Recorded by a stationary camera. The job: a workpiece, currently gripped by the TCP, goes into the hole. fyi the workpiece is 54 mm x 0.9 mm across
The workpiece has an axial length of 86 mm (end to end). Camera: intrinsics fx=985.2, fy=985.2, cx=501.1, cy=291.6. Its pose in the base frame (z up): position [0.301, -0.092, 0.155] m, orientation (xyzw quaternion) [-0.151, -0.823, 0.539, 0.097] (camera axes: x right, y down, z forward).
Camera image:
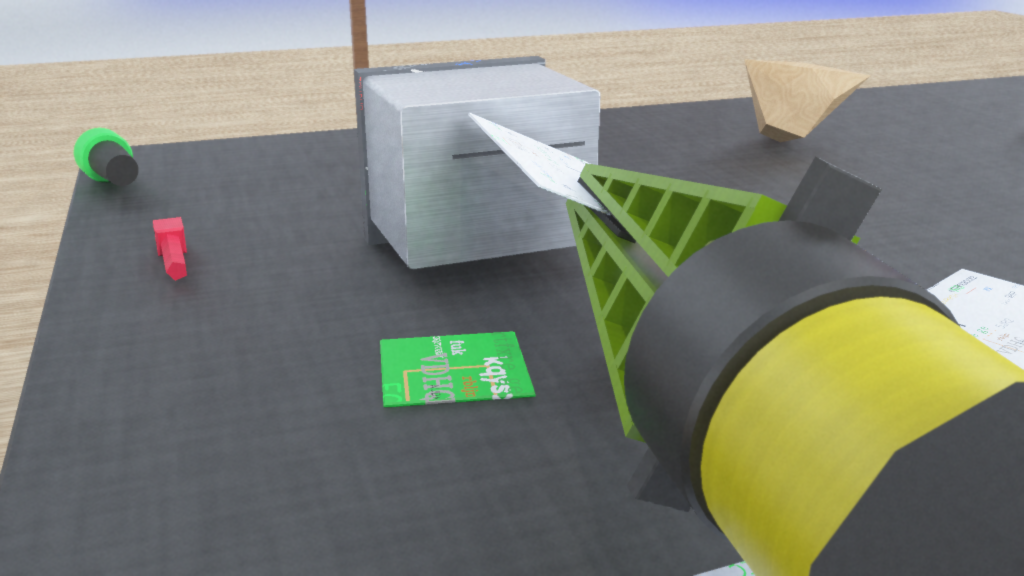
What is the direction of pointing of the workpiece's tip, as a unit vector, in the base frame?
[-0.10, -1.00, 0.01]
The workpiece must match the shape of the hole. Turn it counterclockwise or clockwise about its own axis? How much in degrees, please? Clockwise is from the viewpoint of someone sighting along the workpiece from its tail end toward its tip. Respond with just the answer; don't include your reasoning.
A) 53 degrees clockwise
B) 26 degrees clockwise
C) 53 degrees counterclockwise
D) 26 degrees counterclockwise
D
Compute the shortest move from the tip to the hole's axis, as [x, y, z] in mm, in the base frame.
[0.2, 0.0, -6.7]
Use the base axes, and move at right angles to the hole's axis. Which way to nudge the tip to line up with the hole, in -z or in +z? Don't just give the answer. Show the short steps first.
Move right ≈ -0.2 mm, along [-1.00, 0.00, 0.00]
Move down in the image ≈ 6.7 mm, along [0.00, 0.00, -1.00]
z: -0.2 × 0.0 + 6.7 × -1.0 = -6.7 mm
So: -z
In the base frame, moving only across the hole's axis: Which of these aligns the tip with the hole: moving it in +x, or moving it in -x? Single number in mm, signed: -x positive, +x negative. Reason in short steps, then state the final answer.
Move right ≈ -0.2 mm, along [-1.00, 0.00, 0.00]
Move down in the image ≈ 6.7 mm, along [0.00, 0.00, -1.00]
x: -0.2 × -1.0 + 6.7 × 0.0 = 0.2 mm
So: -0.2
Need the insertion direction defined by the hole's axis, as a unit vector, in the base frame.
[0.00, -1.00, 0.00]
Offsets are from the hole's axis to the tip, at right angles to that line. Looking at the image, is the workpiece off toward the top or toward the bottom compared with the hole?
It's off toward the top of the image.
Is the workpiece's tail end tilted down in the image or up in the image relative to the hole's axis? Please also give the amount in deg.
Down, 1 degree
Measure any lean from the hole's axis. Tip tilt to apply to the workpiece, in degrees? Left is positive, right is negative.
+5°
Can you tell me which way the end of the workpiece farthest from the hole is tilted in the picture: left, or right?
Left
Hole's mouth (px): x=520, y=150
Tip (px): x=532, y=140
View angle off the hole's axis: 26 degrees
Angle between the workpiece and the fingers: 1 degree
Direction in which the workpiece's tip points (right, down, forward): [-0.26, -0.40, 0.88]
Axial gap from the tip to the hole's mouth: 11.9 mm
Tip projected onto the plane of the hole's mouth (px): x=520, y=133
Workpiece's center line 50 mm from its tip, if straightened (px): x=590, y=177
